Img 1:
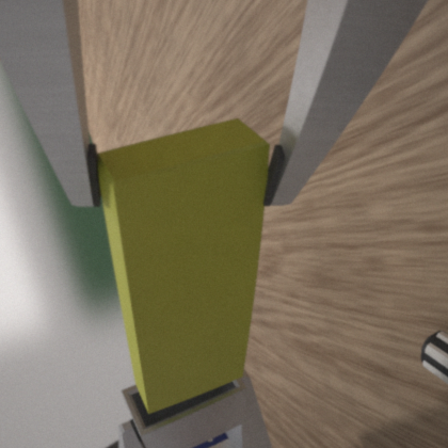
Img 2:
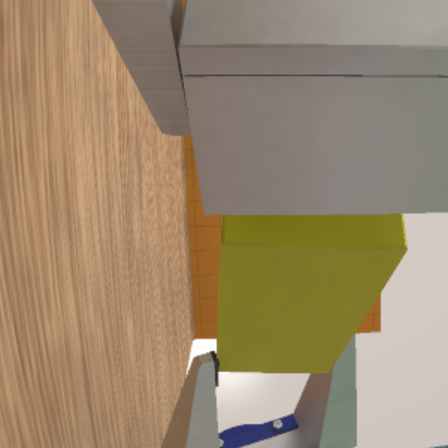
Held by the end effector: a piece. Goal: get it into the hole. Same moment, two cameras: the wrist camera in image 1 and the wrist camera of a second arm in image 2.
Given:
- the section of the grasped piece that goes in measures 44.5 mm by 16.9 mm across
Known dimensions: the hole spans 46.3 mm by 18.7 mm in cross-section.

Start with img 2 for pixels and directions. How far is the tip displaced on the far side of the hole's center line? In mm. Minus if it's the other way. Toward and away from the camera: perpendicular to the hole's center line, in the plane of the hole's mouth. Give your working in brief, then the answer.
Img 2: tip at [315, 215], hole at [328, 165]
Img 1: tip at [189, 381], hole at [183, 390]
Let g be the gap along the axis, d the offset away from img 2's camera, and s the offset to the right in img 2
s ≈ -1.9 mm
In img 2 it looks 12.2 mm out along the axis: 0.59 g - 0.81 d - 0.01 s = 12.2
In img 1 it looks 3.4 mm out along the axis: 0.42 g + 0.84 d - 0.35 s = 3.4
Solving: g = 14.9 mm, d = -4.2 mm
Final answer: -4.2
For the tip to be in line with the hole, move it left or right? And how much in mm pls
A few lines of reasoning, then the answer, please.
Tip at [315, 215], hole at [328, 165]
Gap along the axis ≈ 14.9 mm
Pushed straight in, it lands at [318, 179]
Its miss has a component of 8.5 px left
Scale that way ≈ 4.5 px/mm
Offset = 8.5 / 4.5 = 1.9 mm
Final answer: Right, 1.9 mm
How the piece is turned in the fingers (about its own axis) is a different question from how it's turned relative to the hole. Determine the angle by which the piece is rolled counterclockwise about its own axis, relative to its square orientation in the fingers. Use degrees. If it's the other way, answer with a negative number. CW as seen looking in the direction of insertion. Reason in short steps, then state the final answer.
Across its tip, its midline runs from [225, 212] to [401, 217]
Square in the fingers, that would run from [230, 240] to [393, 191]
So it's rolled about 20° counterclockwise
Final answer: 20
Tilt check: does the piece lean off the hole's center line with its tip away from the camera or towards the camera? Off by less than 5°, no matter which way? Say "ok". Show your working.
Tip at [315, 215]
50 mm back along its center line: [291, 292]
If it were straight, that would be at [306, 300]
The difference has a component of 6.8 px away from the camera
At about 2.95 px/mm, that's 6.8 / 2.95 = 2.3 mm
Its back end leans asin(2.3 / 50) = 3° that way, so its tip points towards the camera
Final answer: ok
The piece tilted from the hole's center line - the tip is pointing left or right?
Right
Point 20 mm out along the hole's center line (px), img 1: [179, 371]
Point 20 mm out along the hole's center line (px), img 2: [323, 212]
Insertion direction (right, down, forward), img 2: [0.00, -0.64, -0.76]
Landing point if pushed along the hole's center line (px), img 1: [191, 394]
